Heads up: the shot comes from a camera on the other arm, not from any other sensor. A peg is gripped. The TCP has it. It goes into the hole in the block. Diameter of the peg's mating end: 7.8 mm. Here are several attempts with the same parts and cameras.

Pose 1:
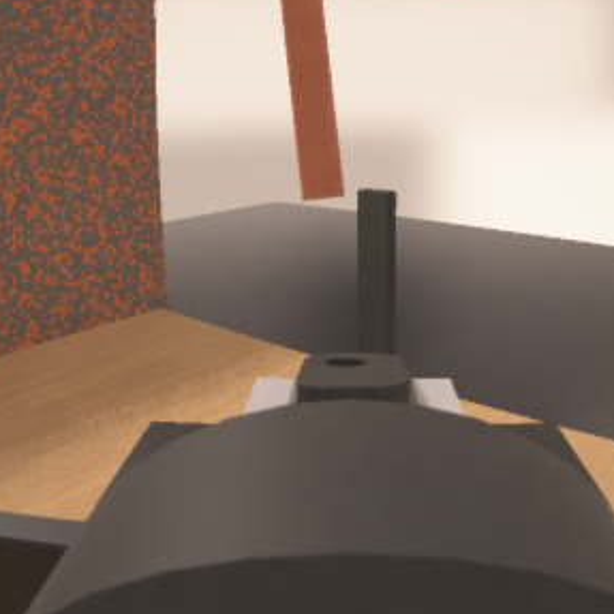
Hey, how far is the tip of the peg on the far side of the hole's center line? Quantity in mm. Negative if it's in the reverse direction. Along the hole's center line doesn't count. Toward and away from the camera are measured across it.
-2
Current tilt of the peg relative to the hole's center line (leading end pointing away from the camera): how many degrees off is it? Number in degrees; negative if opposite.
3
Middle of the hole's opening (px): (345, 362)
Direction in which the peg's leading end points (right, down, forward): [0.11, 0.98, 0.13]

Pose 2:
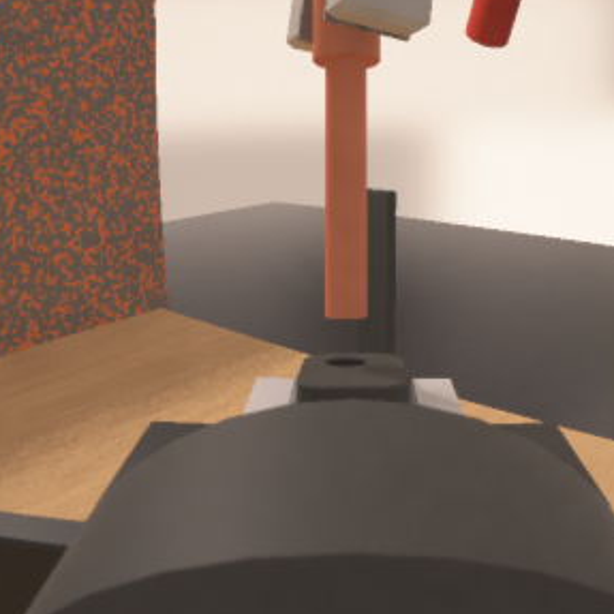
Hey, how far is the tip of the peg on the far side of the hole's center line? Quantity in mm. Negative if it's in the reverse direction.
0
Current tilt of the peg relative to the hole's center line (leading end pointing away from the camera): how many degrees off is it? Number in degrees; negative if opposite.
0
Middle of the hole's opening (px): (345, 362)
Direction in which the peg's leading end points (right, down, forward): [0.00, 1.00, 0.08]

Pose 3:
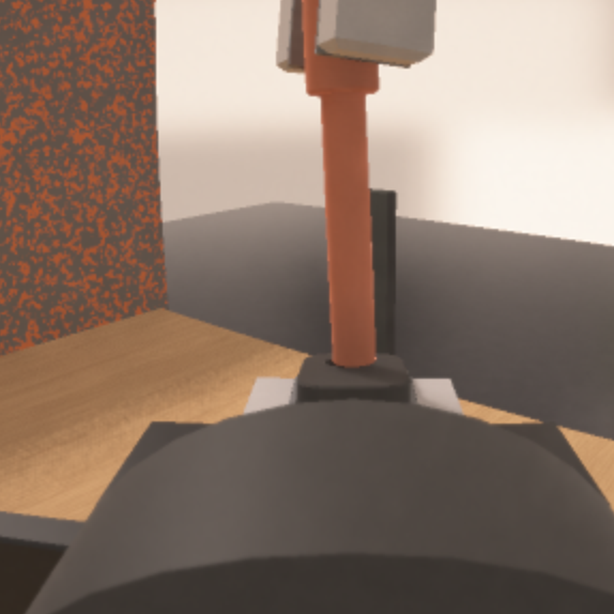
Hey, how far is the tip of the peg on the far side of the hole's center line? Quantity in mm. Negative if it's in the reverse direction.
-4
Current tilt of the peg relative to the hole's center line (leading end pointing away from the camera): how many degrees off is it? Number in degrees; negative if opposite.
6
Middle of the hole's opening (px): (345, 362)
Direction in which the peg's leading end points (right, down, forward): [0.04, 0.98, 0.19]

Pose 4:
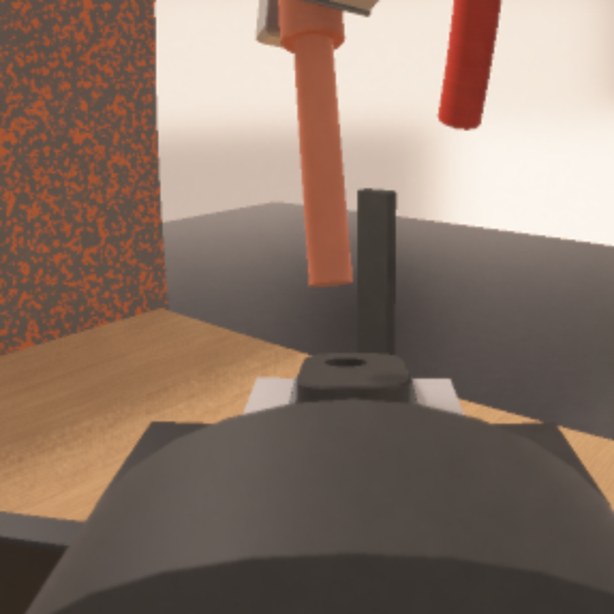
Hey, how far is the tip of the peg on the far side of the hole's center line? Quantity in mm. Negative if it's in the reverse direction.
-3
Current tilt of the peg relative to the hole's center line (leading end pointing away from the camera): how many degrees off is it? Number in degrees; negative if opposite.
-10
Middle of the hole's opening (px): (345, 362)
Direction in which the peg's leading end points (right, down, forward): [0.08, 0.99, -0.10]

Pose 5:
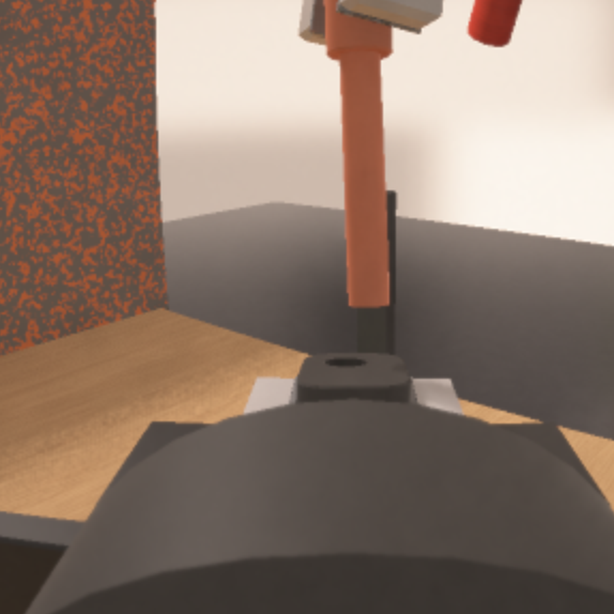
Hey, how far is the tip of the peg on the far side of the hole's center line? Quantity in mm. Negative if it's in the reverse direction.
2
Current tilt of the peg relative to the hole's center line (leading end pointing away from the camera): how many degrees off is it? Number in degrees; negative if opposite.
1
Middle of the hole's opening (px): (345, 362)
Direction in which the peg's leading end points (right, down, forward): [0.04, 0.99, 0.09]

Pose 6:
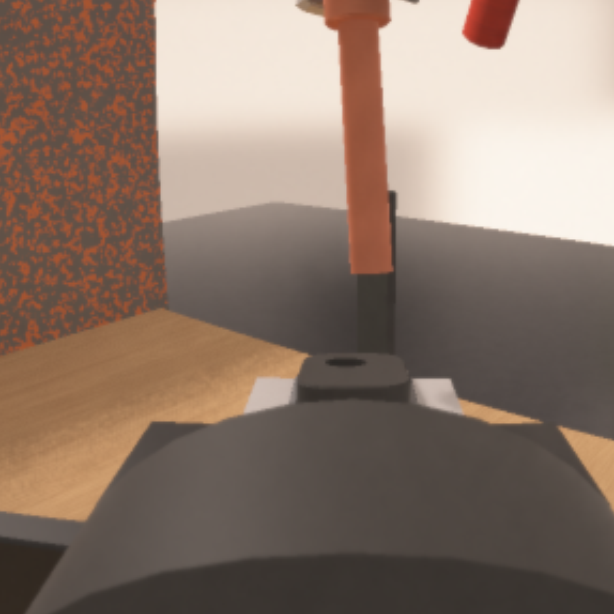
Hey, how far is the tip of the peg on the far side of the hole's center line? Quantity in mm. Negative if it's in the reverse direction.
2
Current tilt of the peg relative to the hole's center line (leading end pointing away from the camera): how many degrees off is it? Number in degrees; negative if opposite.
1
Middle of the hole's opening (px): (345, 362)
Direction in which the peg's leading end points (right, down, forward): [0.05, 0.99, 0.10]

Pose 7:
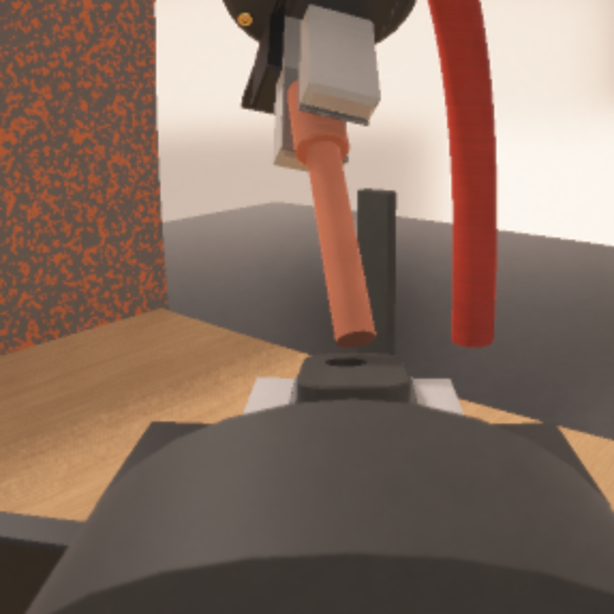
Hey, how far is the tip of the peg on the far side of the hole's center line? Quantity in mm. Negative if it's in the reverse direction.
4
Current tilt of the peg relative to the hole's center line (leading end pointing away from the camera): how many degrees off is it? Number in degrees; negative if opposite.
-33
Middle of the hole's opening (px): (345, 362)
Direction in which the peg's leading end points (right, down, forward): [0.16, 0.86, -0.48]

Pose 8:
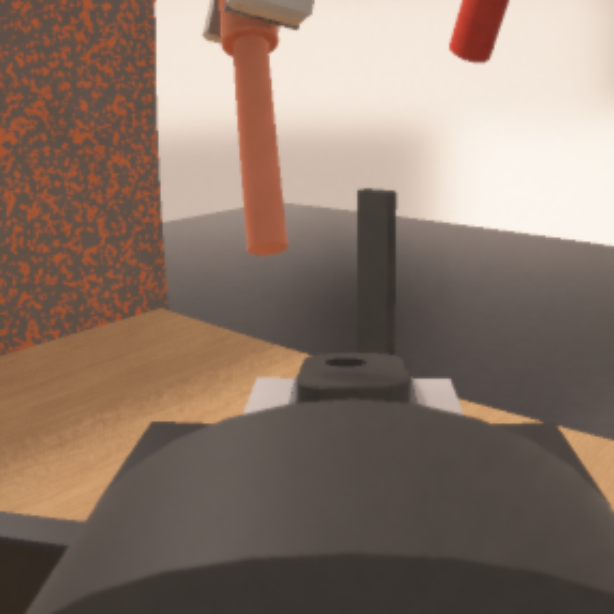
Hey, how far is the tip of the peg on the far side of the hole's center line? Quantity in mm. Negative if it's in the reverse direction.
5
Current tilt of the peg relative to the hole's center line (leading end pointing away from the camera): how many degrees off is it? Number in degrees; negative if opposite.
-20
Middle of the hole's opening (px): (345, 362)
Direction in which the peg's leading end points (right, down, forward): [0.13, 0.96, -0.25]
